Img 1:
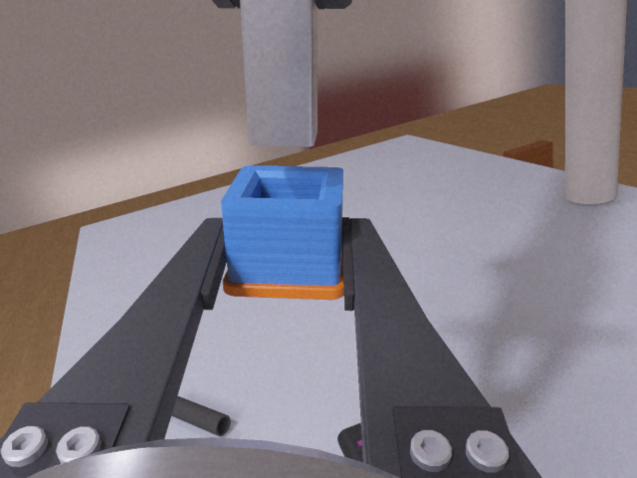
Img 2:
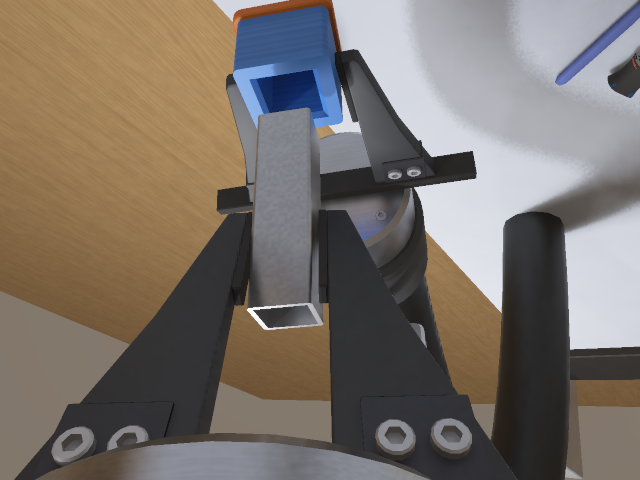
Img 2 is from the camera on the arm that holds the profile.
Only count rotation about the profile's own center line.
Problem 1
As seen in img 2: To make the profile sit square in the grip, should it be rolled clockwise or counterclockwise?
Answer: Clockwise

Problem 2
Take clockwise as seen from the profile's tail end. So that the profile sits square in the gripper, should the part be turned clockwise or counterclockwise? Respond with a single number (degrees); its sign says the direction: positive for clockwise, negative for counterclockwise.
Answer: +9
